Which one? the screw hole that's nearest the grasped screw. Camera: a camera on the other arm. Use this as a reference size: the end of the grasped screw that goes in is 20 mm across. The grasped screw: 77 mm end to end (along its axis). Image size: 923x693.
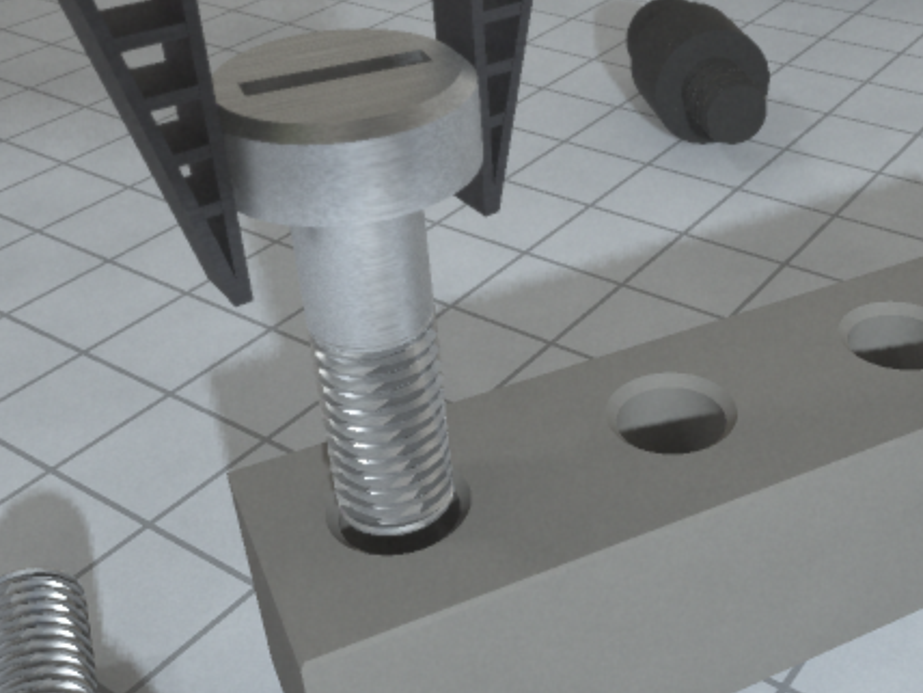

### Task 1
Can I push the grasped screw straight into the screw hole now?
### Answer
Yes. It's lined up and straight, so slide it straight in.
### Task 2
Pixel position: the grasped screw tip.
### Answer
(396, 498)
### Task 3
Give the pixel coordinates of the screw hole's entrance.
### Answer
(398, 503)
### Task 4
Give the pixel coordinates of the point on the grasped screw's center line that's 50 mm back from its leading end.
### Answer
(360, 241)
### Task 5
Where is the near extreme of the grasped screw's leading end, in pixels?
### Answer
(401, 534)
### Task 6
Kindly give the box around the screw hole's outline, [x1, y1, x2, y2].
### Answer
[337, 464, 459, 546]
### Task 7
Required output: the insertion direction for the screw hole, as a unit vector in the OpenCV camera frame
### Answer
[0.02, 0.85, 0.53]
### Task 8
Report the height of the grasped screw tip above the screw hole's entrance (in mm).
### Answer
1.4 mm
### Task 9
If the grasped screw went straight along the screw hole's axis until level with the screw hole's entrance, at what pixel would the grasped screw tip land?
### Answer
(397, 504)
